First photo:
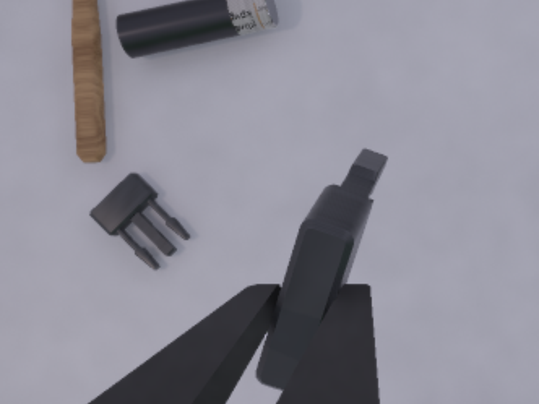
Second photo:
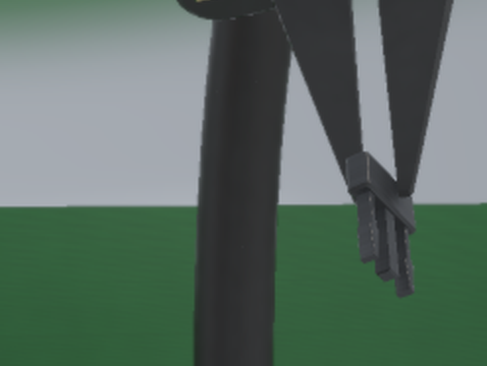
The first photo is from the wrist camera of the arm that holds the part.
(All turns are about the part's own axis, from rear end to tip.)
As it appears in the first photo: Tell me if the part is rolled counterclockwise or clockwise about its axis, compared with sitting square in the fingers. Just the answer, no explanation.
clockwise
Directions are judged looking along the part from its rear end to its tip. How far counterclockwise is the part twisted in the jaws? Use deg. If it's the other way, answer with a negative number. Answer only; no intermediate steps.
-21
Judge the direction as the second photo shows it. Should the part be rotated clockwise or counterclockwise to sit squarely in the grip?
clockwise
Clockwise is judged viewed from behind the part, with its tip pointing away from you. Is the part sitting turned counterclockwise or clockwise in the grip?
clockwise
